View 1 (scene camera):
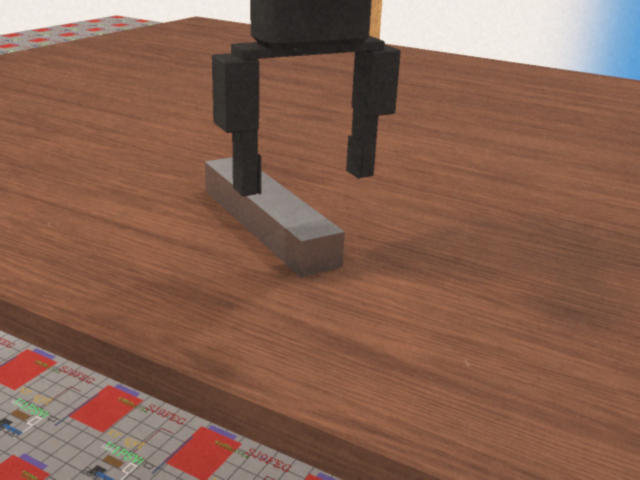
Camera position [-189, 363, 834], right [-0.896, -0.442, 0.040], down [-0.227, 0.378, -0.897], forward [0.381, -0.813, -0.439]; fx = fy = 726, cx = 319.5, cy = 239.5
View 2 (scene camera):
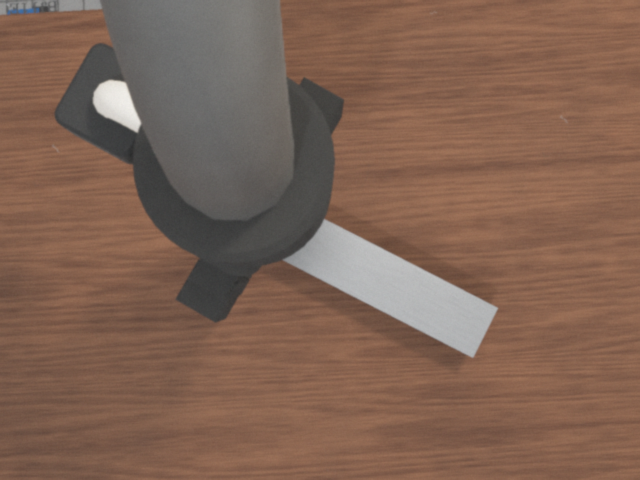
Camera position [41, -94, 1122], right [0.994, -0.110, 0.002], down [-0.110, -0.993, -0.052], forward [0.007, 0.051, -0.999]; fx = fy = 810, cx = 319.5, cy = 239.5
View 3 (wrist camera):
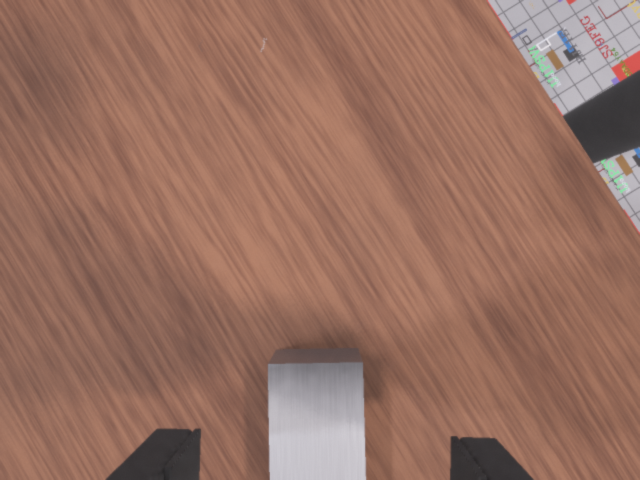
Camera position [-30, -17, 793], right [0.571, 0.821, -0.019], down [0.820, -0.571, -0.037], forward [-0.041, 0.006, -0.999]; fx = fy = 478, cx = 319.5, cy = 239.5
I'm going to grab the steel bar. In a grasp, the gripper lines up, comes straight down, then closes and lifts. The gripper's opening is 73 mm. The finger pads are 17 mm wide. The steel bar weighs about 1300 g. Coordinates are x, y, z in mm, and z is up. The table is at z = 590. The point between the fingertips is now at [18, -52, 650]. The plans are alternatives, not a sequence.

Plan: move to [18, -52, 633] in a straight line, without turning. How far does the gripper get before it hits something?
All the way

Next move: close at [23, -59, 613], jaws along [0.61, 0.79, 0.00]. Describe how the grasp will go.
It swings in the fingers, since they grip too far from its center of mass.

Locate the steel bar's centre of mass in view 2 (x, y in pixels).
[361, 270]

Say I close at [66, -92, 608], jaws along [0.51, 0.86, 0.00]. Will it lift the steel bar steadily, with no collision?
Yes.

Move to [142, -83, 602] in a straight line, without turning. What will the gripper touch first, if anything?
The steel bar
